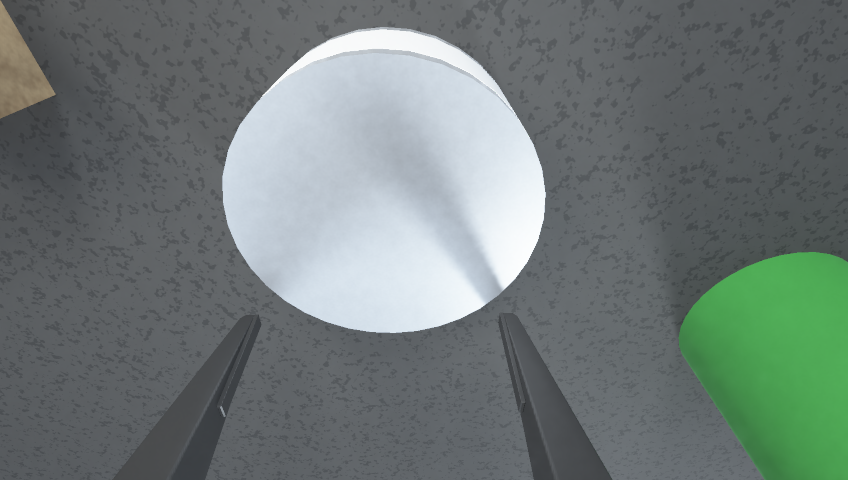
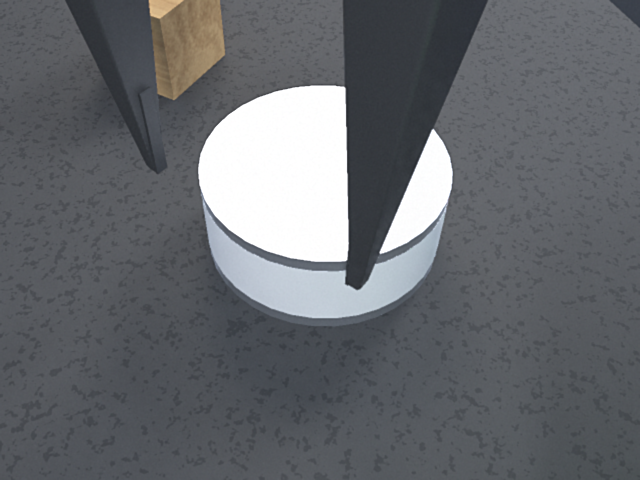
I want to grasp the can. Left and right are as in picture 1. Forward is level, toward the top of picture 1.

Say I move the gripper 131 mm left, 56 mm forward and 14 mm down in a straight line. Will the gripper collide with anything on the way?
Yes
